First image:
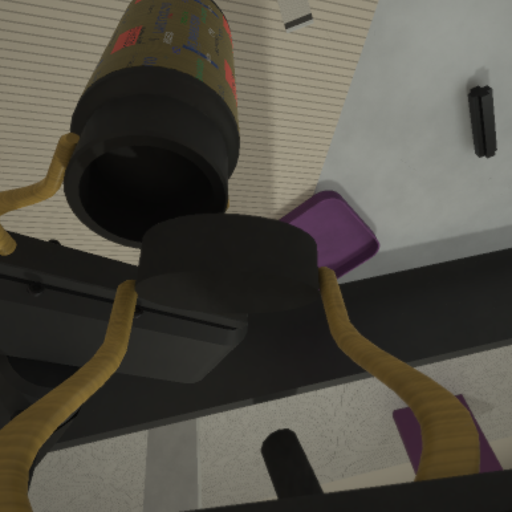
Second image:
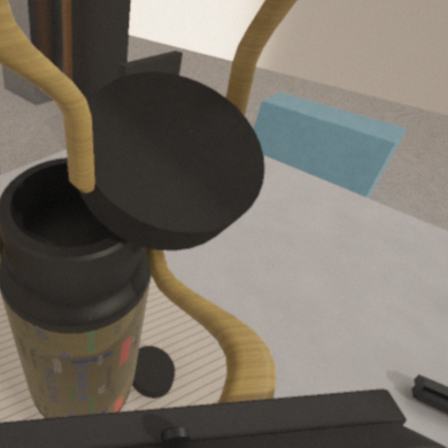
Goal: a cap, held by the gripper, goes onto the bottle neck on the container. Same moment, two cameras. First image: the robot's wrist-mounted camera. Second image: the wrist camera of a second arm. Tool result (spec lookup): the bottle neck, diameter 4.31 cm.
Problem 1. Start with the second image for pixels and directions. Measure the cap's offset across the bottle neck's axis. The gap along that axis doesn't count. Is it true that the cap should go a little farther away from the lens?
No
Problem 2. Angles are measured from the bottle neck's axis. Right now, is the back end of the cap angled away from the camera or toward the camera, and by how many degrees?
Toward the camera, 21 degrees
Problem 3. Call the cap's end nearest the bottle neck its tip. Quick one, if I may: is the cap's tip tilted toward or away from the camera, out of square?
Away
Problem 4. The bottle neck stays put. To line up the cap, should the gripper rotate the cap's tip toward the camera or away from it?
Rotate the tip 21° toward the camera.
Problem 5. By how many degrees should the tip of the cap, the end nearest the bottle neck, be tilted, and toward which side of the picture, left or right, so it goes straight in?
9° to the right
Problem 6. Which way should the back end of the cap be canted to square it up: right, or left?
It should be canted left.
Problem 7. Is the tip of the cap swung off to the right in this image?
No.
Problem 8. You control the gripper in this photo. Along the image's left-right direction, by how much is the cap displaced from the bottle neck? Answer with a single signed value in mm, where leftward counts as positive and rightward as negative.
-24 mm
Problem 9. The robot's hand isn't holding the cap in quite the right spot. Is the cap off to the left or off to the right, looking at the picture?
It's off to the right.
